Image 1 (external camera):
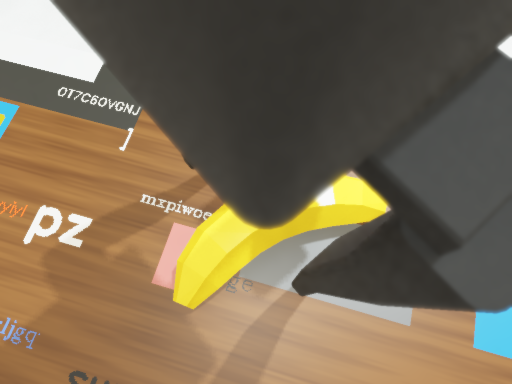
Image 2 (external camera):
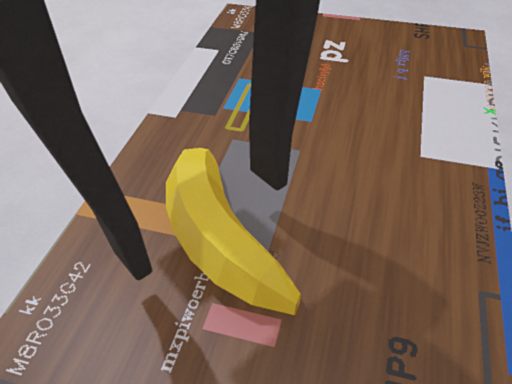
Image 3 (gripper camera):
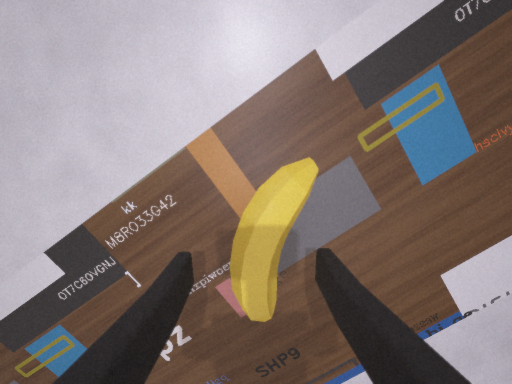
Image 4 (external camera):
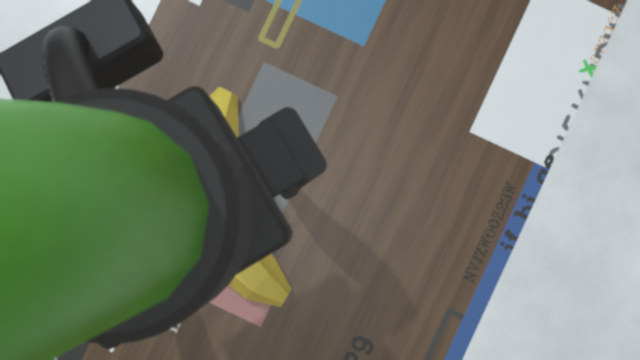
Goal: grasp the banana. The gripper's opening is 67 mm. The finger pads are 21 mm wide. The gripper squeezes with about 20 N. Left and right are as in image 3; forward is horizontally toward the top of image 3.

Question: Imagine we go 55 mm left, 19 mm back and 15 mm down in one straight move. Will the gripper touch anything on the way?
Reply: Yes
